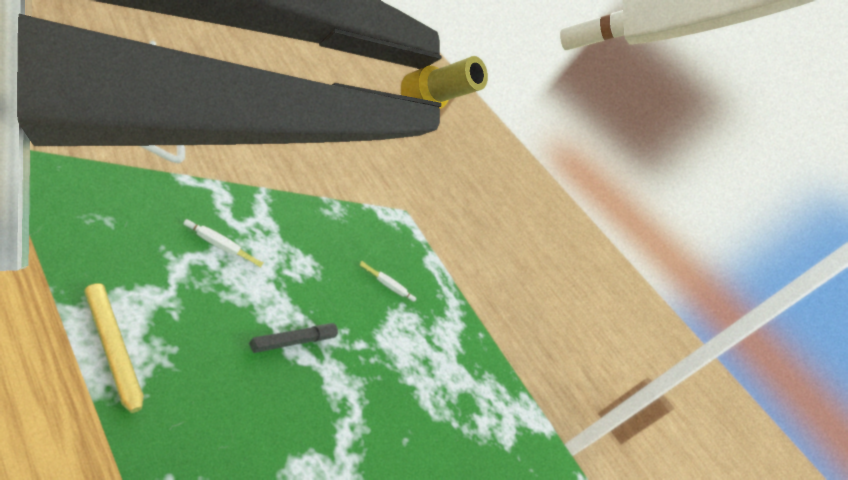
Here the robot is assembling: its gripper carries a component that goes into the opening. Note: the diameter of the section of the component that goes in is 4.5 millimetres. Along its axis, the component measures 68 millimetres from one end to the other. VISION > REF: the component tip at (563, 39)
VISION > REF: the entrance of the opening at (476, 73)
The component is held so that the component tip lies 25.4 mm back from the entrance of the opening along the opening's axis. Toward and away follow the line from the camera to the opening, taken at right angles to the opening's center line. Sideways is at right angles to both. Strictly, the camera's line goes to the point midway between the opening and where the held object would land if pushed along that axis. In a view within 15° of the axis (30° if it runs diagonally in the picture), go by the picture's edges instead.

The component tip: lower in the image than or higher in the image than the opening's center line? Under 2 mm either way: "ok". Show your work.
Tip at (563, 39), opening at (476, 73)
Gap along the axis ≈ 25.4 mm
Pushed straight in, it lands at (472, 70)
Its miss has a component of 3.6 px up in the image
Scale that way ≈ 4.31 px/mm
Offset = 3.6 / 4.31 = 0.8 mm
=> ok

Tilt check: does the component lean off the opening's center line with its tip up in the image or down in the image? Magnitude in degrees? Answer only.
3° up

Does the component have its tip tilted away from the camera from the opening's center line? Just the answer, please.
No

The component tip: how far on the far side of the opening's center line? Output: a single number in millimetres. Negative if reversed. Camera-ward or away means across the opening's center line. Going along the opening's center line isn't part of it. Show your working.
Tip at (563, 39), opening at (476, 73)
Gap along the axis ≈ 25.4 mm
Pushed straight in, it lands at (472, 70)
Its miss has a component of 4.1 px towards the camera
Scale that way ≈ 2.68 px/mm
Offset = 4.1 / 2.68 = 1.5 mm
=> -1.5

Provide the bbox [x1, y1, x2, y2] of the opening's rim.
[469, 62, 483, 83]

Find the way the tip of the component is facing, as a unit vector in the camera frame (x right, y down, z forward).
[-0.82, 0.05, 0.57]

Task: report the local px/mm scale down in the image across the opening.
4.3
